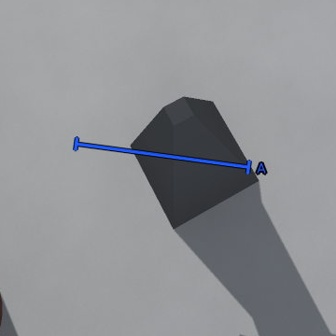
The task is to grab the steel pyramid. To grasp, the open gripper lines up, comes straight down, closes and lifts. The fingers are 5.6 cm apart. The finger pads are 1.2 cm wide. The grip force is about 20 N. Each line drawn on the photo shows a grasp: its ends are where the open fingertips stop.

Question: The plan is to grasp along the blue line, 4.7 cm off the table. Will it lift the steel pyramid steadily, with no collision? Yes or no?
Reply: No
